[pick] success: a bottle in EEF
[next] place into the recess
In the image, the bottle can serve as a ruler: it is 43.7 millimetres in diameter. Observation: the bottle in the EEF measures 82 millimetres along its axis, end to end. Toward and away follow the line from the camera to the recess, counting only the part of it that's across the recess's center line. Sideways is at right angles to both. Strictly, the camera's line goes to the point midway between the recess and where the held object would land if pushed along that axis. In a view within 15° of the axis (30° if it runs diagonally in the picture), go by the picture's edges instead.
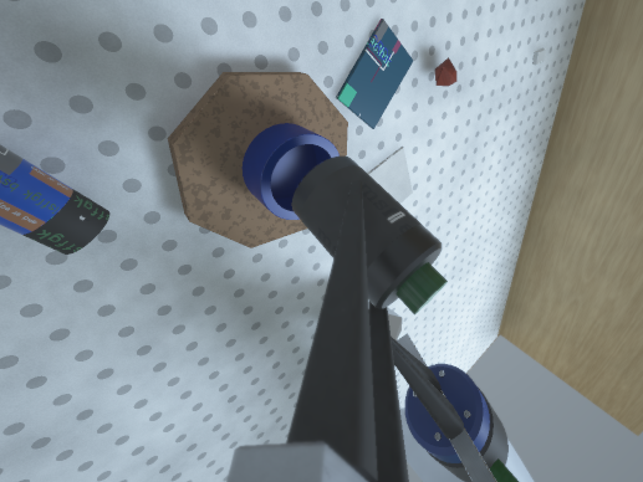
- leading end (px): (323, 185)
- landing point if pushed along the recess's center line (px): (302, 171)

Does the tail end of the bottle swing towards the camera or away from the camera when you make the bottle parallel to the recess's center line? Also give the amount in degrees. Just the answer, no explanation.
18 deg towards
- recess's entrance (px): (304, 179)
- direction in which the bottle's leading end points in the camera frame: [-0.66, -0.64, 0.39]

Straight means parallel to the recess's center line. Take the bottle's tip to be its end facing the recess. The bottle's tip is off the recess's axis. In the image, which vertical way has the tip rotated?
Up

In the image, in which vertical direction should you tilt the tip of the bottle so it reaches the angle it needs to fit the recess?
Down

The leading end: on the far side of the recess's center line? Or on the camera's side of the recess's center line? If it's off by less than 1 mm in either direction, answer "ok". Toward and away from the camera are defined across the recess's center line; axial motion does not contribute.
camera's side

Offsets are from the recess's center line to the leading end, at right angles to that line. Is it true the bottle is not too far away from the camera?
Yes
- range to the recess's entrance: 19.9 cm
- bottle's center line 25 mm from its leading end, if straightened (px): (350, 203)

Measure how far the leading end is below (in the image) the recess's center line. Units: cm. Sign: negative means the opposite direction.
-0.30
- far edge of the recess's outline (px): (327, 193)
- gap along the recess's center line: 2.34 cm
